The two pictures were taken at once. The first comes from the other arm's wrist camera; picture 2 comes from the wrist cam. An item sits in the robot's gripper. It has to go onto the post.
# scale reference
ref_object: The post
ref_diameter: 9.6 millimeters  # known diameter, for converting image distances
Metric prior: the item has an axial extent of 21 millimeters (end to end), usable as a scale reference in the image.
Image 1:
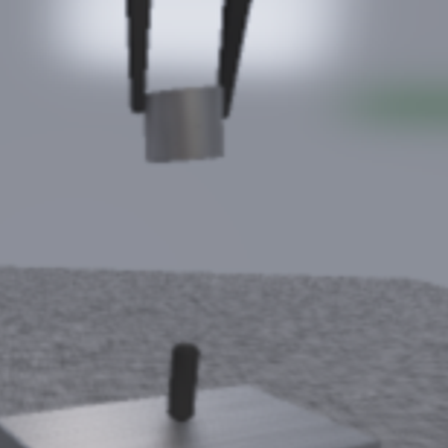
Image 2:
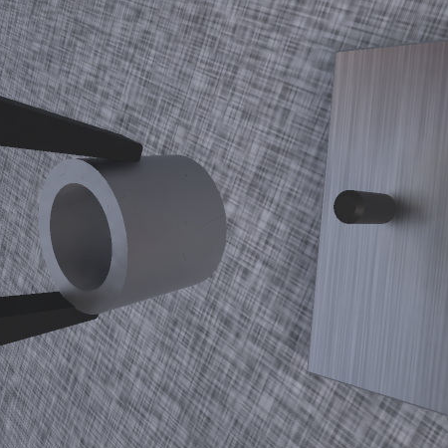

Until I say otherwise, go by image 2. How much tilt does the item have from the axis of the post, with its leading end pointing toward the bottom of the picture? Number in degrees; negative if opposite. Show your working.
Leading end at [179, 220]
20 mm back along its center line: [86, 236]
If it were straight, that would be at [90, 220]
The difference has a component of 16.4 px toward the bottom of the picture
At about 6.23 px/mm, that's 16.4 / 6.23 = 2.6 mm
Its rear end leans asin(2.6 / 20) = 7° that way, so its leading end points toward the top of the picture
So: -7

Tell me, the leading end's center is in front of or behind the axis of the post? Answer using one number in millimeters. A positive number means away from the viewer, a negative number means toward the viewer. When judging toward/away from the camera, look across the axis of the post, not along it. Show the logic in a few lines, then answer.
Image 2: leading end at [179, 220], post at [346, 206]
Image 1: leading end at [185, 159], post at [186, 344]
Let g be the gap along the axis, d the offset away from image 2's camera, and s the offset downward in image 2
s ≈ 4.3 mm
In image 2 it looks 31.1 mm out along the axis: 0.45 g + 0.89 d - 0.03 s = 31.1
In image 1 it looks 59.6 mm out along the axis: 0.97 g + 0.17 d - 0.16 s = 59.6
Solving: g = 61.4 mm, d = 4.0 mm
So: 4.0

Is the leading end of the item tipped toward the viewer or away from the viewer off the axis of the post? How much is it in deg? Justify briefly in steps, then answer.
Leading end at [179, 220]
20 mm back along its center line: [86, 236]
If it were straight, that would be at [90, 220]
The difference has a component of 4.1 px away from the viewer
At about 3.84 px/mm, that's 4.1 / 3.84 = 1.1 mm
Its rear end leans asin(1.1 / 20) = 3° that way, so its leading end points toward the viewer
So: 3 degrees toward
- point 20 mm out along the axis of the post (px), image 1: [191, 286]
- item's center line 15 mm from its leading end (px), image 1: [182, 111]
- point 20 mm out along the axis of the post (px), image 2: [309, 204]
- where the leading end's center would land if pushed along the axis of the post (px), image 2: [333, 221]
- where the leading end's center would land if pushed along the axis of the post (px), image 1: [169, 343]

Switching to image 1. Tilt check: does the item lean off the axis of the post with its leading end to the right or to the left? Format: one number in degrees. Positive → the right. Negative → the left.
8

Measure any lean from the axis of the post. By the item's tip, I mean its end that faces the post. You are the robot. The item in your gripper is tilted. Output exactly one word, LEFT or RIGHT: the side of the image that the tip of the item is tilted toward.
RIGHT

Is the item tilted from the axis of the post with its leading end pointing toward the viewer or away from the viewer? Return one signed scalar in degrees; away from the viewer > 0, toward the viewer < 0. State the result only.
3
